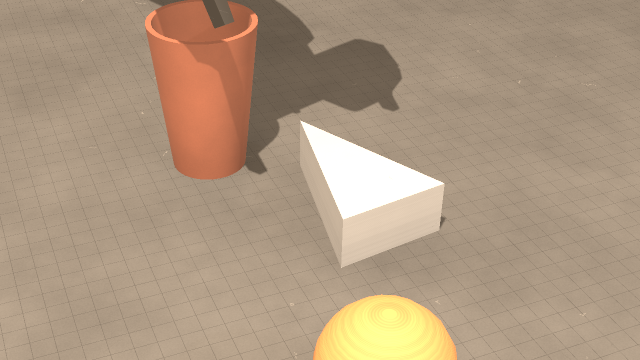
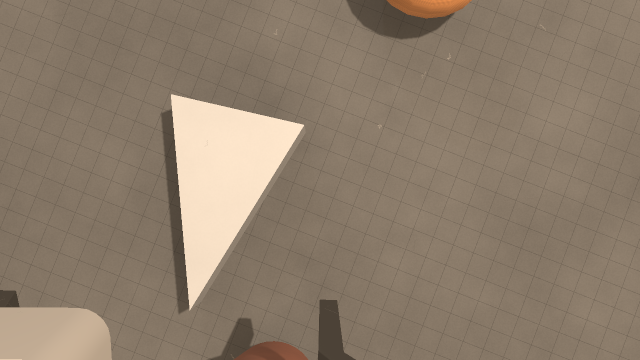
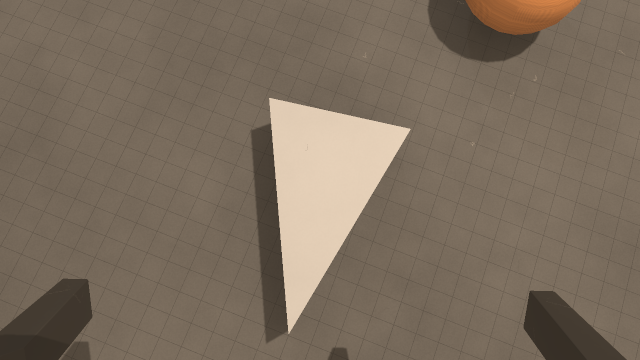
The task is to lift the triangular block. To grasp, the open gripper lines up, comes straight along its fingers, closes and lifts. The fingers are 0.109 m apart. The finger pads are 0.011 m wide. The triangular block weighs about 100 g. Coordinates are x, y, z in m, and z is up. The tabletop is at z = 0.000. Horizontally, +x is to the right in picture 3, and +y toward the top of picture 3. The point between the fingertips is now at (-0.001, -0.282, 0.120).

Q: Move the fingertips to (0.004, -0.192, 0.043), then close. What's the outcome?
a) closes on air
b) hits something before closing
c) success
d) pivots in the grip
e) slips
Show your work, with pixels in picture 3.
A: Open fingertips: (200, 90) and (443, 98)
Their height above the table: 0.043 m
Way in: clear.
Between the pads: nothing. They close 0.009 m short of it.
Answer: a

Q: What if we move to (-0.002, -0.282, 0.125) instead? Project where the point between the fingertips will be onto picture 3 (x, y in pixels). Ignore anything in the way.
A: (304, 304)

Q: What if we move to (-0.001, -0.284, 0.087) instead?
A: (309, 308)

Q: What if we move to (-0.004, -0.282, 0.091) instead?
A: (299, 302)

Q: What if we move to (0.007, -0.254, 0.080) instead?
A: (334, 218)

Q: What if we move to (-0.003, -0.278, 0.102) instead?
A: (303, 291)

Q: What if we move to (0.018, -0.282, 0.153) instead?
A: (411, 307)

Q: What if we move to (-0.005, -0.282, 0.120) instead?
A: (293, 304)

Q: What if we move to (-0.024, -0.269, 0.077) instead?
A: (243, 261)
